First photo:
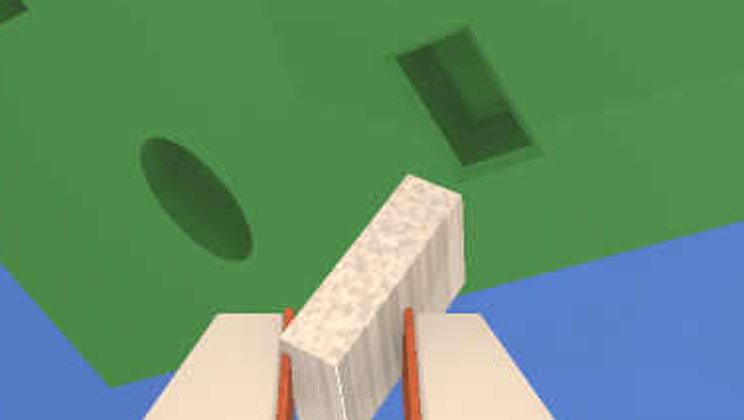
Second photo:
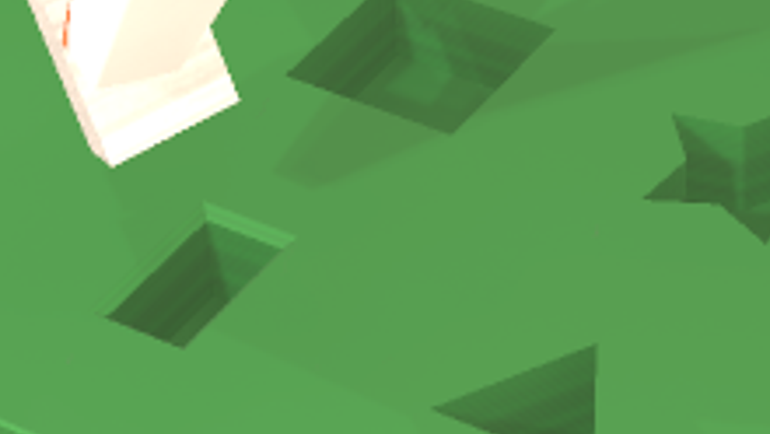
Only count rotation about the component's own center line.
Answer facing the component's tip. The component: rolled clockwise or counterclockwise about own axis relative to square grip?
clockwise

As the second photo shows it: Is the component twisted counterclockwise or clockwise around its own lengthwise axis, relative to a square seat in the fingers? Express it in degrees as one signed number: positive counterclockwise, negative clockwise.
6
